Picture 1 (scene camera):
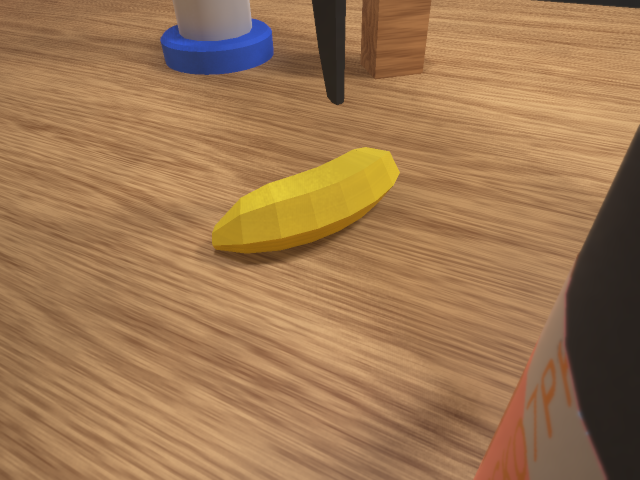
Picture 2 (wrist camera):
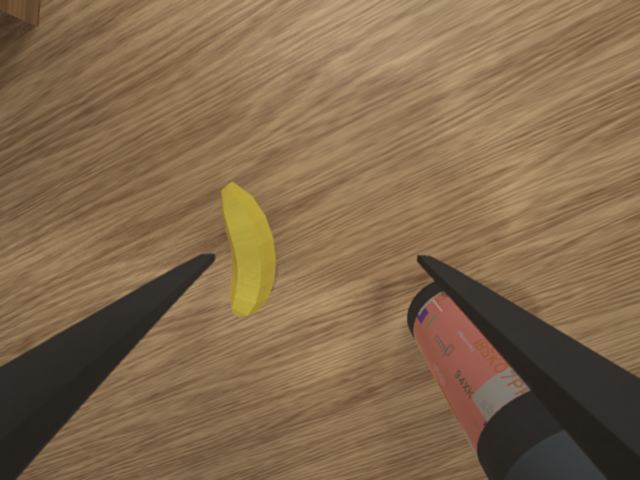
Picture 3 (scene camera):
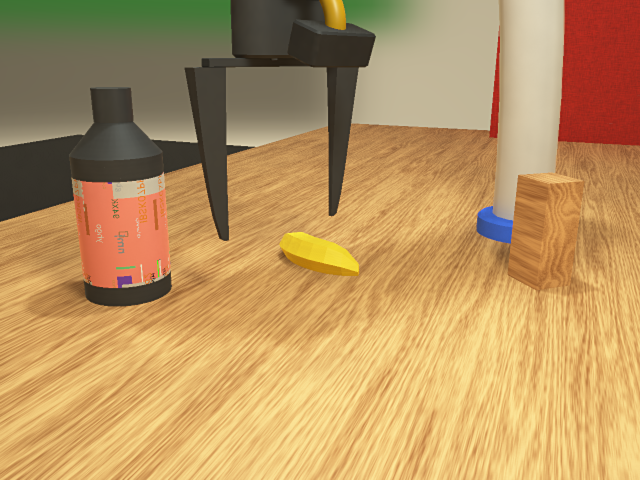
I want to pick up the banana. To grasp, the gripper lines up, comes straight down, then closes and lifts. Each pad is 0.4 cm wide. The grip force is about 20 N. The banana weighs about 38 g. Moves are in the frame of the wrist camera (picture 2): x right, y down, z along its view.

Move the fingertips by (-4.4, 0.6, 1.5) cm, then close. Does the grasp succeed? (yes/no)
no

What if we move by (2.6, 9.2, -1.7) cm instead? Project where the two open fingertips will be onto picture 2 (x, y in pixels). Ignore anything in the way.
(256, 460) and (486, 459)
